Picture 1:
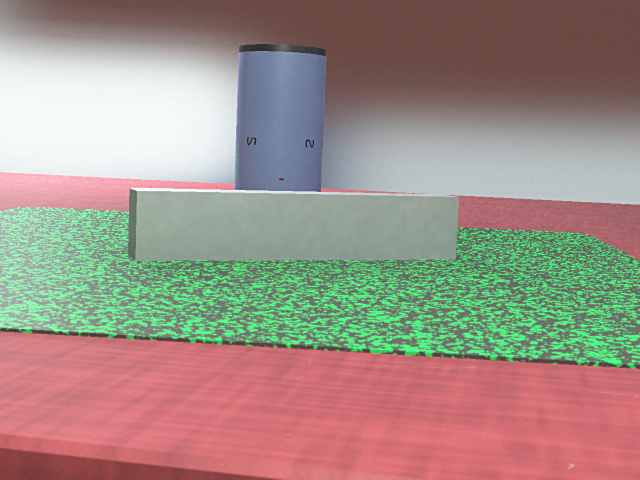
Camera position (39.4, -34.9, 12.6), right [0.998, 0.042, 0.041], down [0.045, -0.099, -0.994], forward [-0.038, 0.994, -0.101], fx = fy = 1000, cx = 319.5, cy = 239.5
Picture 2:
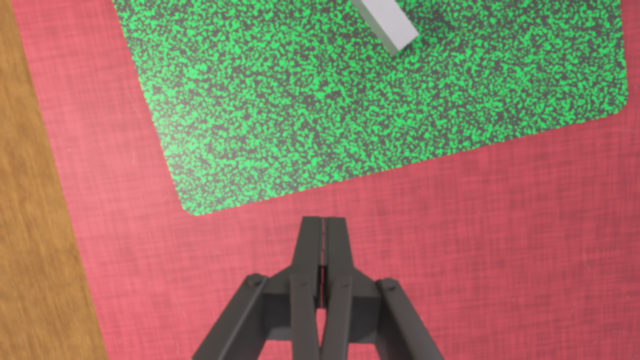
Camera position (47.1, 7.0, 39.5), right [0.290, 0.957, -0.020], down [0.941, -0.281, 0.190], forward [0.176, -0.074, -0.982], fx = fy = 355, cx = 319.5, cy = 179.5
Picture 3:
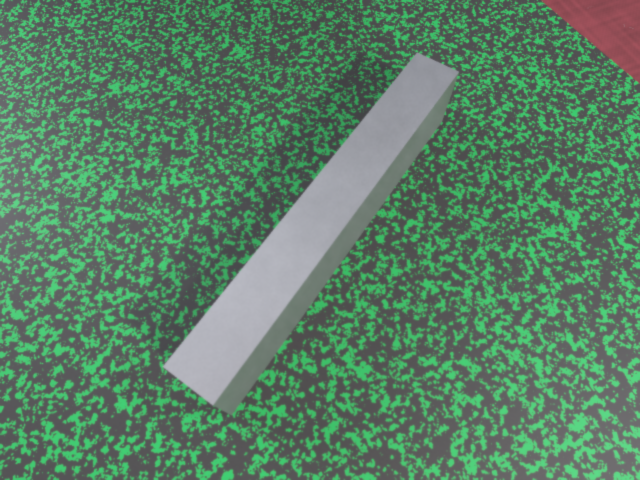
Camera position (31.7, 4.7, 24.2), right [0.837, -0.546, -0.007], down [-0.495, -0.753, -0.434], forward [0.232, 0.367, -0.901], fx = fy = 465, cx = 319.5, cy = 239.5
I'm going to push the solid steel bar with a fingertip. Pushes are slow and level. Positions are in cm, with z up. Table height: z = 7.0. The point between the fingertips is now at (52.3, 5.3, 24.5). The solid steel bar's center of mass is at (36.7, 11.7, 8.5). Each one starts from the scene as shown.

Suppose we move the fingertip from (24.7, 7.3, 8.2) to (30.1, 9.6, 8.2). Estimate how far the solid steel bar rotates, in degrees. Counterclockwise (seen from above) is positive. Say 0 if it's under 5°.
0

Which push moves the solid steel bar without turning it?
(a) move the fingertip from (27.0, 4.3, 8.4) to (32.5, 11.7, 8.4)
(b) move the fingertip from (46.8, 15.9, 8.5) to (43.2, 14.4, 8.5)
(b)

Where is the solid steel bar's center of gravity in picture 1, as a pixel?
(299, 225)
